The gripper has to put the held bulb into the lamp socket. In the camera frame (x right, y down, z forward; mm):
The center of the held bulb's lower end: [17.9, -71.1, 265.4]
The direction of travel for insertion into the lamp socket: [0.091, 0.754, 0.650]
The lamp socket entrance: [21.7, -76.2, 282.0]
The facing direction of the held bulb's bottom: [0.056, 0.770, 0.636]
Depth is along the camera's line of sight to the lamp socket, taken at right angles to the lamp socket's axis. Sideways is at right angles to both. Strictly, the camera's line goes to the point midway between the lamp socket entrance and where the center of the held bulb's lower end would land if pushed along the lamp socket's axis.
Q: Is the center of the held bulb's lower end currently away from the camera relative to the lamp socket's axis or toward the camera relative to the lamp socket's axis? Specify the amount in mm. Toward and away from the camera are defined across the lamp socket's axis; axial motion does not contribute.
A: Toward, 16.0 mm

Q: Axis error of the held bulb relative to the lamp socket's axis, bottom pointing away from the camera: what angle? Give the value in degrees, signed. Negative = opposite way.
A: -1.3

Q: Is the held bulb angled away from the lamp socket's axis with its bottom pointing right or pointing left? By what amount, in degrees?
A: Left, 2.0°

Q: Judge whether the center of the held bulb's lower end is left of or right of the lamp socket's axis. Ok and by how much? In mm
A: Left, 2.6 mm
